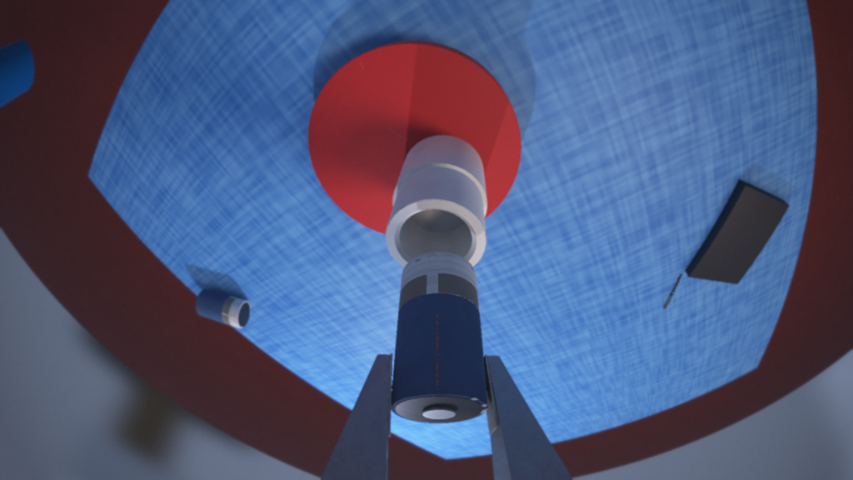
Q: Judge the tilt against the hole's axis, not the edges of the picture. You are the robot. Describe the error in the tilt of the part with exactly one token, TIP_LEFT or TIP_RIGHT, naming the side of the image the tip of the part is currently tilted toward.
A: TIP_LEFT

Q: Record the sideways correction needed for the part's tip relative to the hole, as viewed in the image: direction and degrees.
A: Right, 4°

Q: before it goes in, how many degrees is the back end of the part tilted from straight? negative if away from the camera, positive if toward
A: -4°

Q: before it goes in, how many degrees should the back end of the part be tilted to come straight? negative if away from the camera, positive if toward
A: +4°

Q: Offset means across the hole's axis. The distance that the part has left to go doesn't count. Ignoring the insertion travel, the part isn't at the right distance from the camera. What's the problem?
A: It's too far from the camera.

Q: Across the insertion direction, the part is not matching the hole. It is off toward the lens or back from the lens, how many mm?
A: Back from the lens, 8.8 mm.

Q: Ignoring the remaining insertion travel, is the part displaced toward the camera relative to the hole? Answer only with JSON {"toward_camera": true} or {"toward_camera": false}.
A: {"toward_camera": false}

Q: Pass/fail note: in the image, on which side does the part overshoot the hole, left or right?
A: Right

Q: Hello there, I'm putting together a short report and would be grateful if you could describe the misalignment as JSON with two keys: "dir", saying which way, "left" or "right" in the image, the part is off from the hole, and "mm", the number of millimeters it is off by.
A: {"dir": "right", "mm": 3.2}
